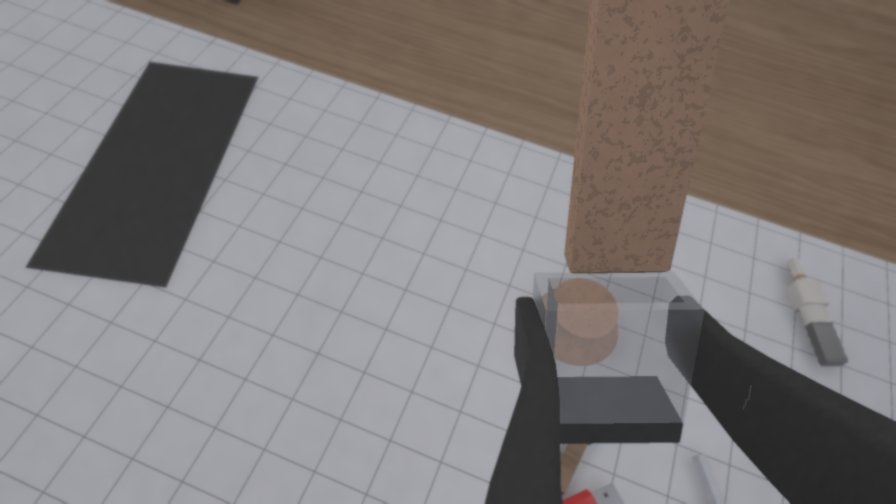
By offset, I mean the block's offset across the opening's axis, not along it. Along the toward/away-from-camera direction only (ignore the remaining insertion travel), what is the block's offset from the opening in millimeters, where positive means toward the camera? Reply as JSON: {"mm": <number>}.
{"mm": -2}
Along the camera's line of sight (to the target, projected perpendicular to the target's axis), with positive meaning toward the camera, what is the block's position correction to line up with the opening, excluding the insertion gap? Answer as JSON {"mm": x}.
{"mm": 2}
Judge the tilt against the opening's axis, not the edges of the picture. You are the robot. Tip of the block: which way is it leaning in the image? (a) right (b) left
b
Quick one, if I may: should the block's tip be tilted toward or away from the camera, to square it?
Toward
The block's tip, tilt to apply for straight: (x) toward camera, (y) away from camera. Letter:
x
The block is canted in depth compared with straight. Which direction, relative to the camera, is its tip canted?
Away from the camera
